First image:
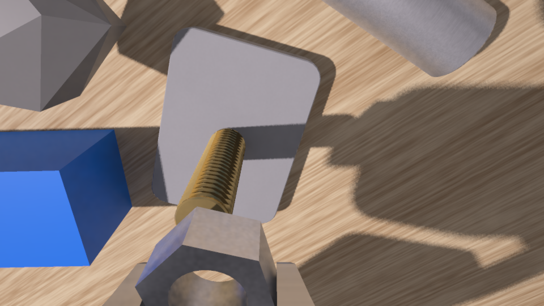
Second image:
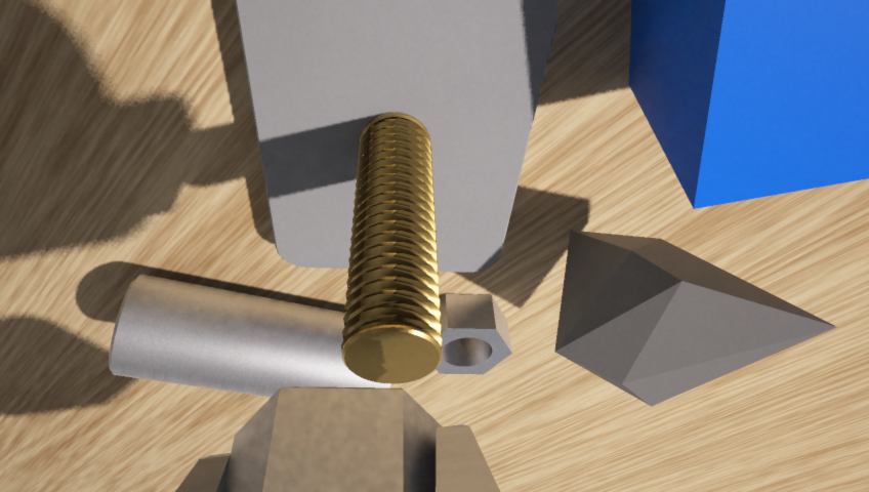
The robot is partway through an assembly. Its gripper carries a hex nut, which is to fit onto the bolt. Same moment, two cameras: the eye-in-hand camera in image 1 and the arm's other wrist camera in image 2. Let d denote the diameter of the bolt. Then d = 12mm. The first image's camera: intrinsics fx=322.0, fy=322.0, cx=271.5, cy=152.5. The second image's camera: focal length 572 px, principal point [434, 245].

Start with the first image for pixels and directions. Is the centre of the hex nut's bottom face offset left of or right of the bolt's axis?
Right
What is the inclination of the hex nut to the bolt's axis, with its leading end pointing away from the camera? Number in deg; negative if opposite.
+1
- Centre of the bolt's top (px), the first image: [202, 221]
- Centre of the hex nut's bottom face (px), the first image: [217, 255]
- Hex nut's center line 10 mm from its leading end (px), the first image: [208, 300]
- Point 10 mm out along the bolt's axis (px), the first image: [190, 255]
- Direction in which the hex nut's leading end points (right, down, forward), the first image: [-0.01, -0.39, 0.92]
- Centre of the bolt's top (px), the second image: [392, 359]
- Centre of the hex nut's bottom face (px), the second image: [345, 432]
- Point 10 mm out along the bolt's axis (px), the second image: [390, 442]
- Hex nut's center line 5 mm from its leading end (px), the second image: [341, 481]
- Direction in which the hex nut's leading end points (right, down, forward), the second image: [-0.03, -0.73, 0.68]
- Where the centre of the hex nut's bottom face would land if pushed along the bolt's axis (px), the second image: [351, 359]
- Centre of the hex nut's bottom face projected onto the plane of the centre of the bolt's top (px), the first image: [224, 226]
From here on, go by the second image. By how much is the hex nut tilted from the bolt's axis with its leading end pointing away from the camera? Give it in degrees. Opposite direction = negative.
-1
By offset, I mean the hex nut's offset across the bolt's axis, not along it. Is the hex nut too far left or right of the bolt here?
left
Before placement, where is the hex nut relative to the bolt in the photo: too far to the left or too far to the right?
It's too far to the left.
